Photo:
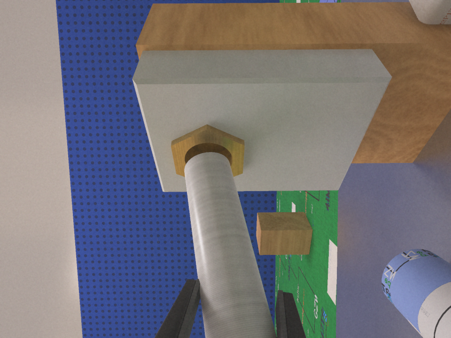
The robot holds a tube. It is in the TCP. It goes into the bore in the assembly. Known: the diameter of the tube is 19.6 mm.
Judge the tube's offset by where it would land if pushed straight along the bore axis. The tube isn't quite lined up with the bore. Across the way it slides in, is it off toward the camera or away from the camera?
toward

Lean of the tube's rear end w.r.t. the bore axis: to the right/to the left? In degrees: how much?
right, 10°

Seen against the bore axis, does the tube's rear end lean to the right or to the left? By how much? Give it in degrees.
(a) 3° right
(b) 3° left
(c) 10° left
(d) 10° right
d

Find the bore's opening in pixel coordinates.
(208, 160)

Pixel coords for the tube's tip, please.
(207, 168)

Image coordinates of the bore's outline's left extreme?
(184, 159)

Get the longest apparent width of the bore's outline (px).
48 px

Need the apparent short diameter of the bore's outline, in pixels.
33 px

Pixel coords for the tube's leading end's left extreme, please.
(184, 170)

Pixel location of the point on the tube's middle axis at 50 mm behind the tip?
(230, 284)

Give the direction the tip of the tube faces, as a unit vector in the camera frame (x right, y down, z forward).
[-0.19, -0.74, 0.65]

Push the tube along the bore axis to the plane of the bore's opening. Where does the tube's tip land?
(208, 154)

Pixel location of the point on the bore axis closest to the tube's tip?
(208, 174)
